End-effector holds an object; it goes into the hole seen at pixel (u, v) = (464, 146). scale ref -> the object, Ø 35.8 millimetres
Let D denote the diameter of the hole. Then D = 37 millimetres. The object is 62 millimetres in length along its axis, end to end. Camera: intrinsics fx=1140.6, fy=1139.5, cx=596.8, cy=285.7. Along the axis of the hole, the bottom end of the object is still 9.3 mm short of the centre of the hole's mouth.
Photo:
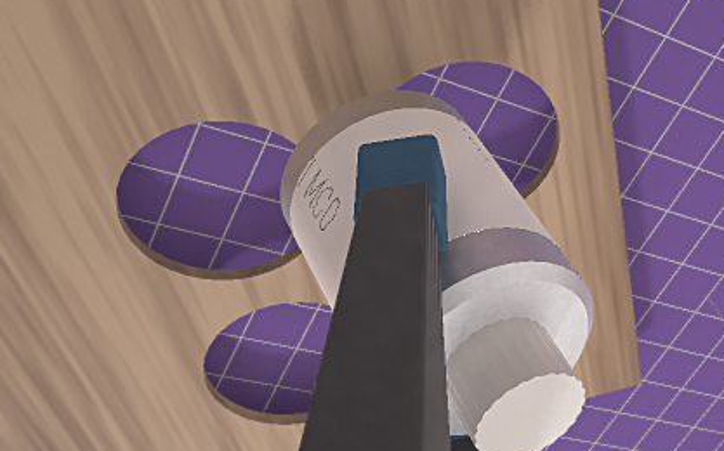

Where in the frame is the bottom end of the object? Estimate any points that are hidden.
(376, 170)
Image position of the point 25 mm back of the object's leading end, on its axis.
(431, 259)
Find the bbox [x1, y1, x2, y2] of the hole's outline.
[366, 62, 560, 223]
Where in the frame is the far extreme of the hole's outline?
(480, 219)
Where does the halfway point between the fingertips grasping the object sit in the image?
(433, 276)
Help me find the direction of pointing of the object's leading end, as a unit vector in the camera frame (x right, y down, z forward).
[-0.48, -0.64, 0.60]
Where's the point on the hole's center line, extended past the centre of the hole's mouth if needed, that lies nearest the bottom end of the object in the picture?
(473, 176)
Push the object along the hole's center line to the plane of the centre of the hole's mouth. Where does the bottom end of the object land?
(370, 140)
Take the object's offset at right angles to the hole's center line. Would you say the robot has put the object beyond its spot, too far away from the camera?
No
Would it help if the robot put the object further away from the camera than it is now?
Yes
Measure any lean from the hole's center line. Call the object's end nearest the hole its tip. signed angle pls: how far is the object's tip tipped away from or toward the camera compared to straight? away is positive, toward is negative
-4°
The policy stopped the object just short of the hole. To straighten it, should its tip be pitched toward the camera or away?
Its tip should be pitched away from the camera.
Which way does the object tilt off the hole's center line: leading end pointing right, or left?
left
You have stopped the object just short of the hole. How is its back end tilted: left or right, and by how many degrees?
Right, 14°
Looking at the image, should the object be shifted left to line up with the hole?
No
